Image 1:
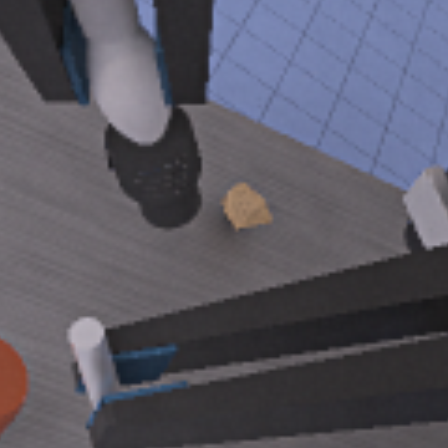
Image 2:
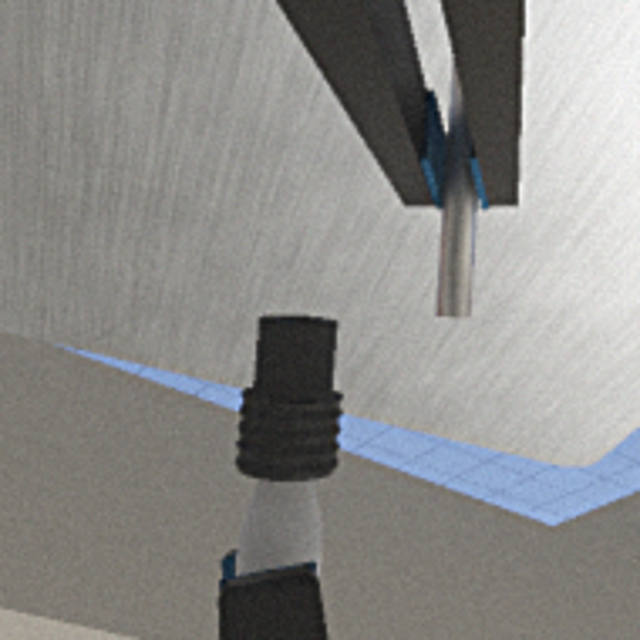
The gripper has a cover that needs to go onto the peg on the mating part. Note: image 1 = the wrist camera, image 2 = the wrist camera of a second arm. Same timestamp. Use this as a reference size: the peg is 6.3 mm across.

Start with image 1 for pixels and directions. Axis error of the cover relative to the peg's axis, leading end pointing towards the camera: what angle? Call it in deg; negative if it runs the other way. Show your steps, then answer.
If it were straight, the cover would be seen about 33° from end-on
It's seen about 34° from end-on
Its tail end leans 34 - 33 = 1° farther from the camera, so its leading end points closer to the camera
Answer: 1

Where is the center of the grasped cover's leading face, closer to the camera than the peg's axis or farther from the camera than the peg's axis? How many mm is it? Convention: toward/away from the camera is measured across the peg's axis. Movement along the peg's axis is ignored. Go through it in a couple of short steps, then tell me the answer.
Image 1: leading end at [171, 203], peg at [86, 333]
Image 2: leading end at [299, 318], peg at [452, 317]
Let g be the gap along the axis, d the offset away from image 1's camera, and s the offset to the right in image 1
s ≈ 20.3 mm
In image 1 it looks 18.6 mm out along the axis: 0.46 g + 0.88 d - 0.1 s = 18.6
In image 2 it looks 1.5 mm out along the axis: 1.0 g = 1.5
Solving: g = 1.5 mm, d = 22.7 mm
Answer: Farther, 22.7 mm
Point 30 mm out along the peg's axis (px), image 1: [59, 250]
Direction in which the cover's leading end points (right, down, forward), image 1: [0.08, 0.55, 0.83]
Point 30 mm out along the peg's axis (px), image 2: [441, 487]
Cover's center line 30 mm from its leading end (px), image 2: [283, 508]
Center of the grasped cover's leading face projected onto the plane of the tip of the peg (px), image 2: [299, 308]
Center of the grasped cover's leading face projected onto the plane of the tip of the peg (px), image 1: [171, 207]

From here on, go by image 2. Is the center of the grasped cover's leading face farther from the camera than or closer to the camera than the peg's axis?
Closer
